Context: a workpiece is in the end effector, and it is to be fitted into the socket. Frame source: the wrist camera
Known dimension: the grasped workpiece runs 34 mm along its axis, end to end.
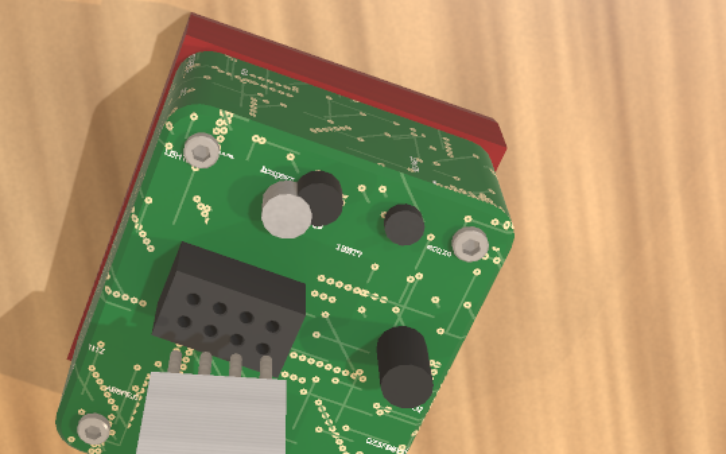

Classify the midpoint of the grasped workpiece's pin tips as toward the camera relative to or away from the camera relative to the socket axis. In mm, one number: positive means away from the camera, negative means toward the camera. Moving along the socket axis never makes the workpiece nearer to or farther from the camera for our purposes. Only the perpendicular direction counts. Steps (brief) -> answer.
Tip at (220, 370), socket at (228, 325)
Gap along the axis ≈ 10.8 mm
Pushed straight in, it lands at (225, 320)
Its miss has a component of 4.9 px toward the camera
Scale that way ≈ 6.88 px/mm
Offset = 4.9 / 6.88 = 0.7 mm
So: -0.7
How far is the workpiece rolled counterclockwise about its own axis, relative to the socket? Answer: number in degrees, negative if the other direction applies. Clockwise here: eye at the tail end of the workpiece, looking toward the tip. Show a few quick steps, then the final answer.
Across its tip, its midline runs from (171, 367) to (270, 373)
Matched to the socket, that would run from (174, 354) to (267, 386)
So it's rolled about 18° counterclockwise
So: 18
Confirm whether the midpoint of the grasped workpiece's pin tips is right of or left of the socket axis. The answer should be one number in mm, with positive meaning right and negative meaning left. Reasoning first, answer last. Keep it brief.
Tip at (220, 370), socket at (228, 325)
Gap along the axis ≈ 10.8 mm
Pushed straight in, it lands at (225, 320)
Its miss has a component of 2.9 px left
Scale that way ≈ 8.02 px/mm
Offset = 2.9 / 8.02 = 0.4 mm
So: -0.4
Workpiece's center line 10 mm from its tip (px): (215, 423)
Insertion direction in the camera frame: [0.09, -0.35, 0.93]
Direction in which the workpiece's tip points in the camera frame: [0.09, -0.35, 0.93]
